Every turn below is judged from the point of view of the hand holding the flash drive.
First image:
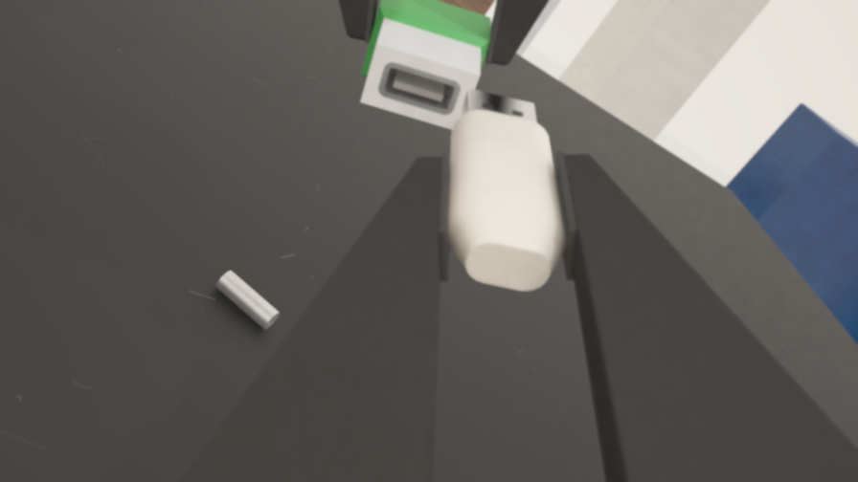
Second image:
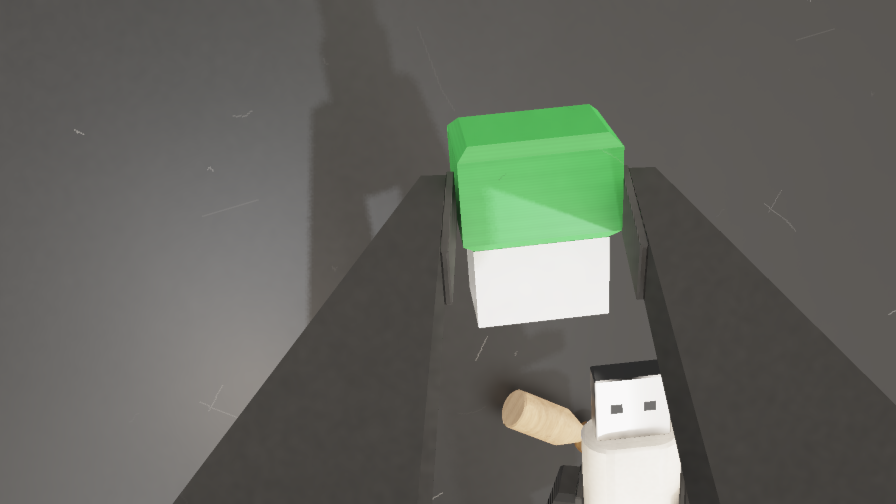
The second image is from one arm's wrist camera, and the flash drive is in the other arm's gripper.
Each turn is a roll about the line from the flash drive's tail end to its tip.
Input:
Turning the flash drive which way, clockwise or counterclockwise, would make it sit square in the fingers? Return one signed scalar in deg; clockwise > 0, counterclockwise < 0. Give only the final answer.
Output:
-16
